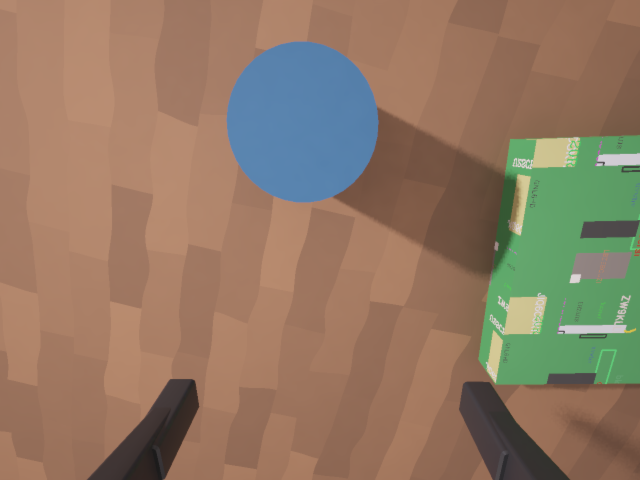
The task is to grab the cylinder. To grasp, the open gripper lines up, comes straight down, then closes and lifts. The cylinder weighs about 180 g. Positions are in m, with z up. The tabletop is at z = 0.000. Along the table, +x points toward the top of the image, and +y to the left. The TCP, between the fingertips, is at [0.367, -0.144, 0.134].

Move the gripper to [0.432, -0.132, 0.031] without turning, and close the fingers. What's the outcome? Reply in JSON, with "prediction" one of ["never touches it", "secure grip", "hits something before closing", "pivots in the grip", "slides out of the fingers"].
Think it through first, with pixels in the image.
Open fingertips: [237, 145] and [377, 144]
Their height above the table: 0.031 m
Way in: clear.
The fingers overlap it by 0.044 m from their tips.
Width at the pads: 0.057 m
Once gripped, the pads press on it about 10° from head-on.
Weight: about 180 g
Center of mass: [307, 129], 0.007 m horizontally from the middle of where it's gripped
The pads can hold that.
Answer: {"prediction": "secure grip"}

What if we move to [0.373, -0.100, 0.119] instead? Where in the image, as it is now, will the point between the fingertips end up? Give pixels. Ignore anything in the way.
[190, 342]

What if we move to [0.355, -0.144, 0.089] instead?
[328, 335]
